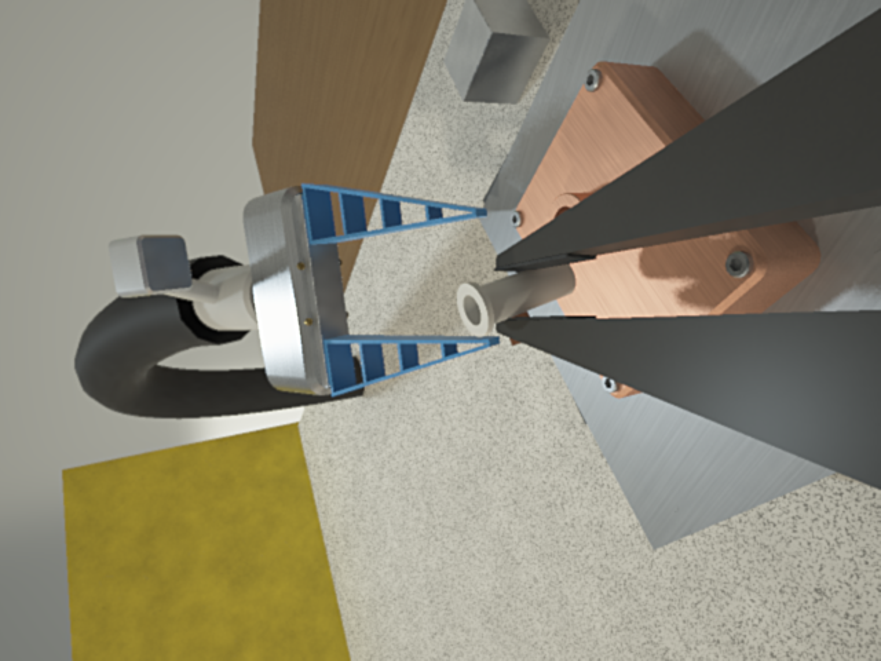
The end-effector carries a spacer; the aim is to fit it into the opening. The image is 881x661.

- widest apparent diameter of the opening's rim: 40 px
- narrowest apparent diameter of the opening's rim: 26 px
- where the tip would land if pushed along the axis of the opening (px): (586, 274)
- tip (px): (562, 277)
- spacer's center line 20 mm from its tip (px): (509, 296)
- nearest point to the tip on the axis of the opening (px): (541, 227)
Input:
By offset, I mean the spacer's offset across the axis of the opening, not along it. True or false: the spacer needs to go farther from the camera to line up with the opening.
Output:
True
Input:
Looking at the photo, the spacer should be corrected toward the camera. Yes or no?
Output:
No
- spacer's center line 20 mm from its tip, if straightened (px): (507, 283)
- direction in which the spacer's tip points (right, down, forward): [0.85, -0.32, 0.41]
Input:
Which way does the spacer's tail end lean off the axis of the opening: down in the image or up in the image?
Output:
down
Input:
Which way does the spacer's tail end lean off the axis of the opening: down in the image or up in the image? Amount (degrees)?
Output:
11° down
